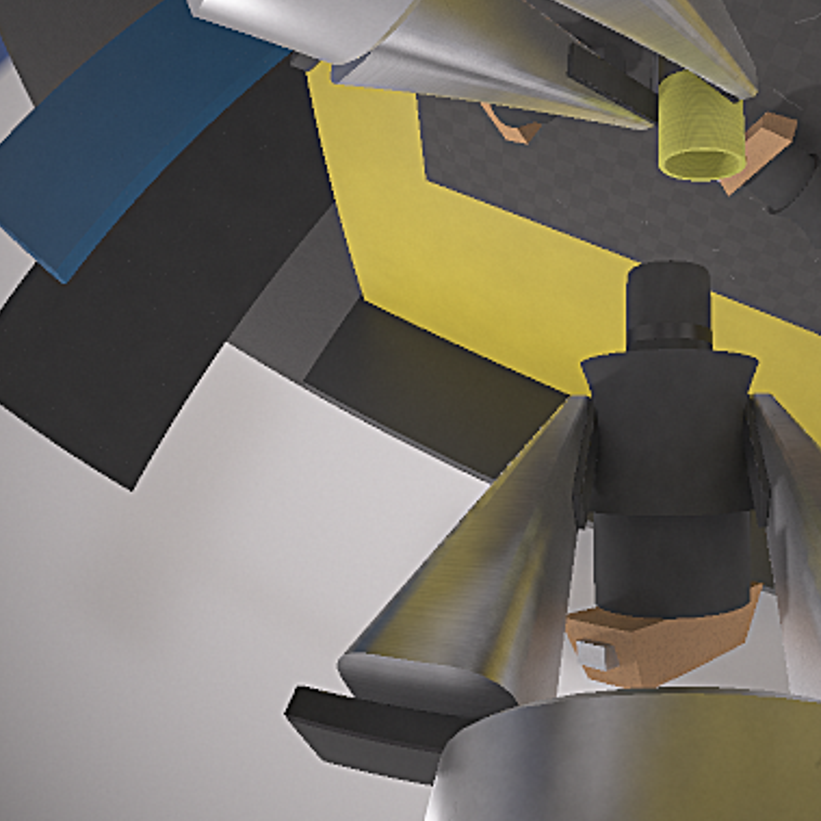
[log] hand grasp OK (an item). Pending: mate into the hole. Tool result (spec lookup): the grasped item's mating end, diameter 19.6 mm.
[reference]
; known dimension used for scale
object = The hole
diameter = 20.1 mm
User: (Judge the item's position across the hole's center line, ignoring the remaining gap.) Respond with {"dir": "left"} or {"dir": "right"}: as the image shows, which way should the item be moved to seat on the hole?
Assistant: {"dir": "right"}
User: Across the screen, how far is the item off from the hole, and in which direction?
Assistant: 9 mm to the left
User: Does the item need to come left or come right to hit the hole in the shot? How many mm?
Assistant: Right, 9 mm
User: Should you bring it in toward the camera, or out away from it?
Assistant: Out away from it
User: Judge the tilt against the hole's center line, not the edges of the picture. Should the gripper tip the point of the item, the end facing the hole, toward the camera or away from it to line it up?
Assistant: Toward the camera
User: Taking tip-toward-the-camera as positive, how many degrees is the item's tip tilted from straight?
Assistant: -5 degrees
